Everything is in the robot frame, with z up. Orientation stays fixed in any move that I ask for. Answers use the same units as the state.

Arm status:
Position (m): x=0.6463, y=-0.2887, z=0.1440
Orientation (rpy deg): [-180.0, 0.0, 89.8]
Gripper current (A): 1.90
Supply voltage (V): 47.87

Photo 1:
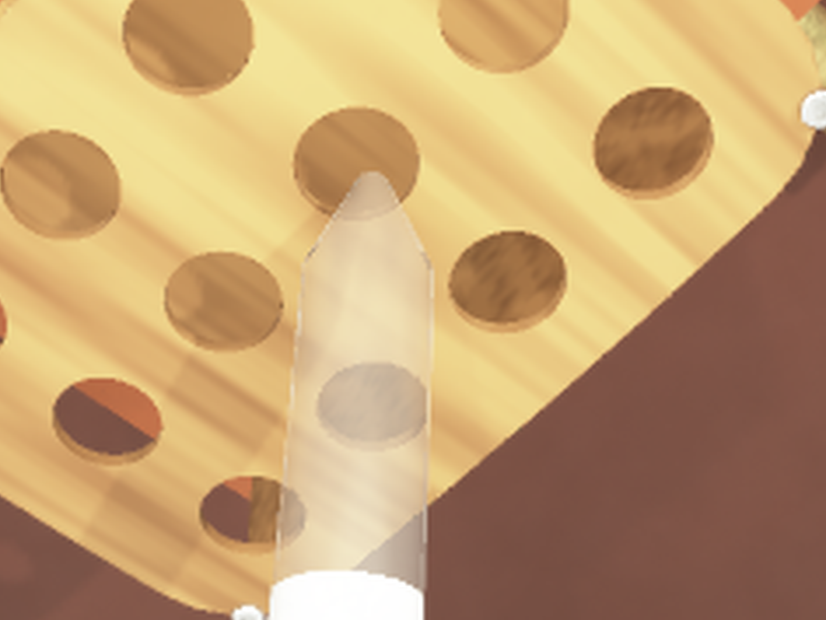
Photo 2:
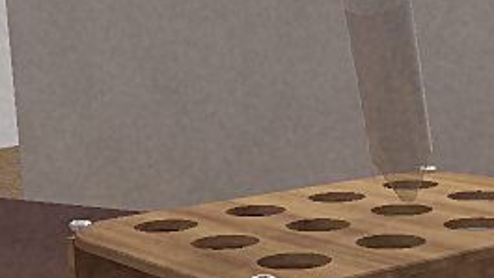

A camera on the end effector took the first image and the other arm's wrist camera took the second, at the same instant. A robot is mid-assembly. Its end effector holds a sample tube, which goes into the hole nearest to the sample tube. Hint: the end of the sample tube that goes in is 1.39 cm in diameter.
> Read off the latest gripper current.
1.90 A
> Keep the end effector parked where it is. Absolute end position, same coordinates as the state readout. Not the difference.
x=0.6463, y=-0.2887, z=0.1440
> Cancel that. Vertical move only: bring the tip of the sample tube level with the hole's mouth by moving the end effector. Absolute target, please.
x=0.6463, y=-0.2887, z=0.1412
